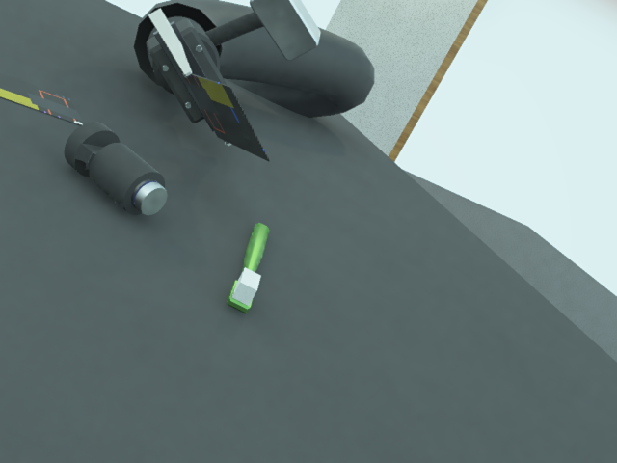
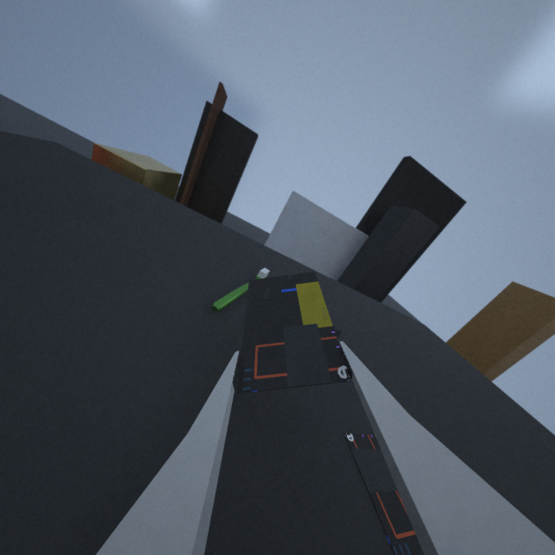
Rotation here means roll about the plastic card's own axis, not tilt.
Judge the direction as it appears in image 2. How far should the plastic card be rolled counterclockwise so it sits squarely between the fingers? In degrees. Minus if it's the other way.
-2
